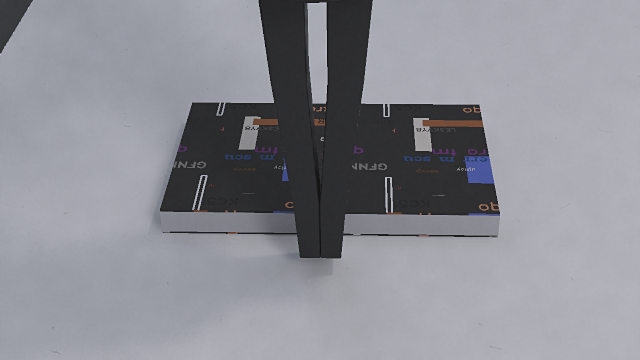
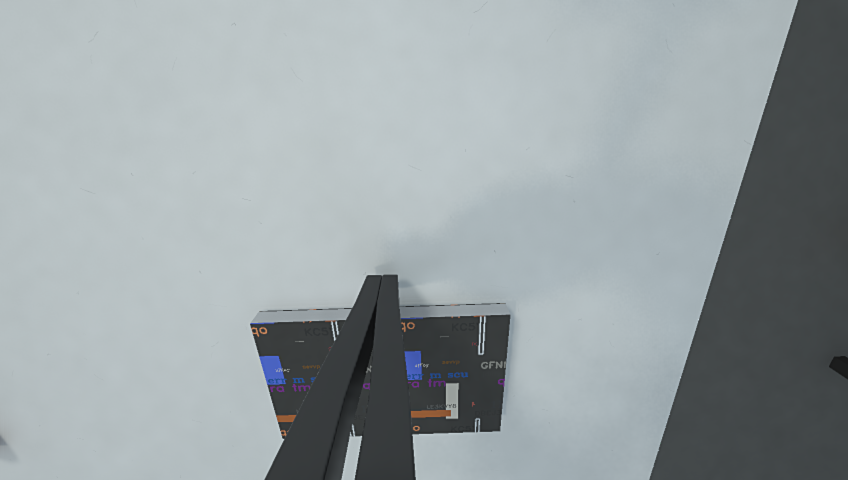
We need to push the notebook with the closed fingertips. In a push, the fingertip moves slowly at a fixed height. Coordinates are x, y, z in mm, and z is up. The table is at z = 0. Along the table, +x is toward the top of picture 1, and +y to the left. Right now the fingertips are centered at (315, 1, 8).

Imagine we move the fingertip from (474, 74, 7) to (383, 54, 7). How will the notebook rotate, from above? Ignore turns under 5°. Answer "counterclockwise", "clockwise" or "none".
counterclockwise
